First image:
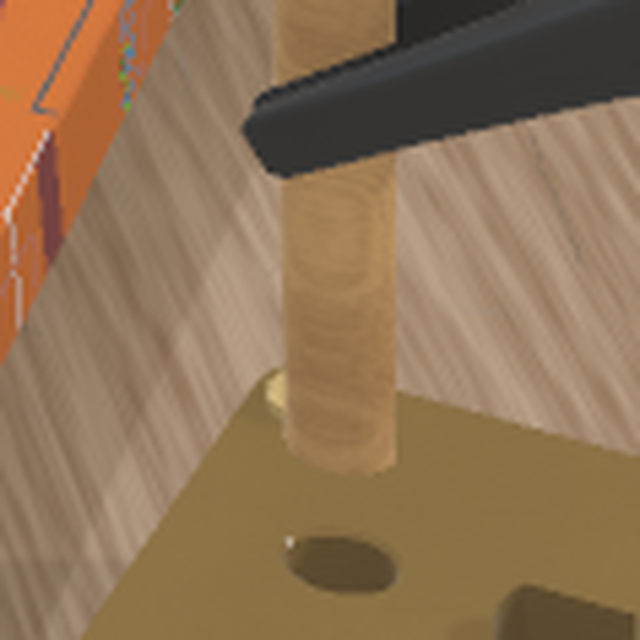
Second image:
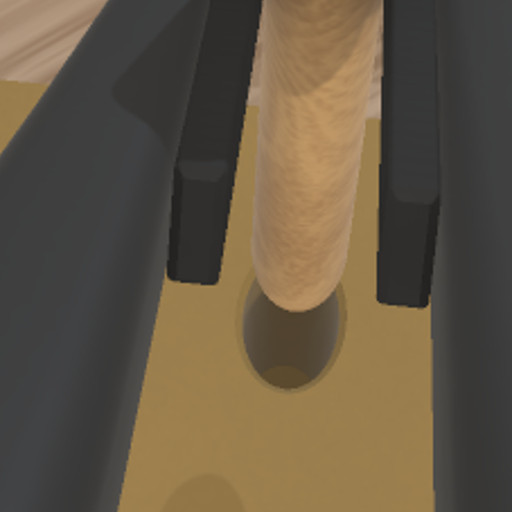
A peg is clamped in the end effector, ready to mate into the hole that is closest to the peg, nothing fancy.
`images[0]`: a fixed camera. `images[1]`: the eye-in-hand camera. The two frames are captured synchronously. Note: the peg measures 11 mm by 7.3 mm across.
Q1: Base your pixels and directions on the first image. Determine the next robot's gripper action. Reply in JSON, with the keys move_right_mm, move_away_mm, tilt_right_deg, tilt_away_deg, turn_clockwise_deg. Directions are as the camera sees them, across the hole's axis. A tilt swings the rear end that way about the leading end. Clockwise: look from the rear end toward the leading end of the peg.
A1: {"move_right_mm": -0.2, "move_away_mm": -0.1, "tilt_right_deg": 0, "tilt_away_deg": 0, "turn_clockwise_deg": 0}
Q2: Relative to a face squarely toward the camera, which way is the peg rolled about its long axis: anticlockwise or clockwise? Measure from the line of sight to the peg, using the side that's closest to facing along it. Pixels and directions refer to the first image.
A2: clockwise
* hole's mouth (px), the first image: [341, 560]
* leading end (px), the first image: [341, 450]
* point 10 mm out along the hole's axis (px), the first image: [340, 482]
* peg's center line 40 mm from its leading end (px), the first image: [335, 89]
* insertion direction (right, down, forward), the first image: [0.01, 0.62, 0.78]
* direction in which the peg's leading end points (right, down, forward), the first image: [0.01, 0.63, 0.78]
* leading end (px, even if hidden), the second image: [299, 245]
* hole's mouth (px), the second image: [291, 317]
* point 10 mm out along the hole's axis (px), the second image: [295, 264]
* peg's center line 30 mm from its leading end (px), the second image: [319, 43]
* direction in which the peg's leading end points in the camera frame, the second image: [-0.01, 0.63, 0.77]
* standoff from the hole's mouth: 14 mm
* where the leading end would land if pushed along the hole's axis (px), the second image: [293, 318]
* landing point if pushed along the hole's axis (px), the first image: [343, 559]
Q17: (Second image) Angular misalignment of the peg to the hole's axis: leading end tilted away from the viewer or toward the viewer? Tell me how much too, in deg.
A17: 0 deg
